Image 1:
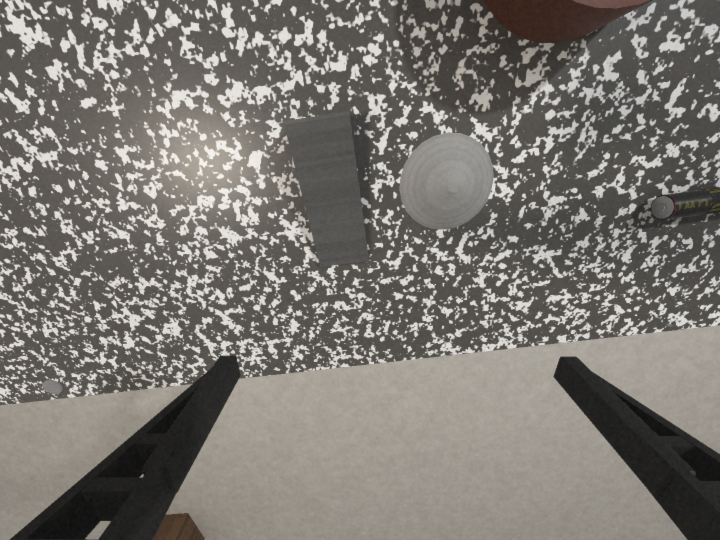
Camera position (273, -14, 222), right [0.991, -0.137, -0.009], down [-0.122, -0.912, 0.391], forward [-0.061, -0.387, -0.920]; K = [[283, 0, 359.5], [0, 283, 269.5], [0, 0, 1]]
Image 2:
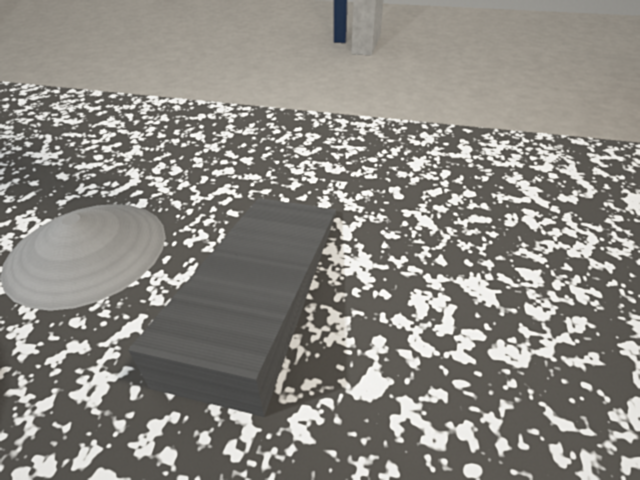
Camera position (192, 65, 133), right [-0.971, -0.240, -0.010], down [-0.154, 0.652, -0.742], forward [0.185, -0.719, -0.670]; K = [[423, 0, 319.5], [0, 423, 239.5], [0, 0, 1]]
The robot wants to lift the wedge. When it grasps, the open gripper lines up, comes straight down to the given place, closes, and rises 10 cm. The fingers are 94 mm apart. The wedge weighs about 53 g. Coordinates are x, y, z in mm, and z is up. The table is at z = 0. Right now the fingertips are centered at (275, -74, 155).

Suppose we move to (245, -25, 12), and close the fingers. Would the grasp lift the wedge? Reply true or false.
true
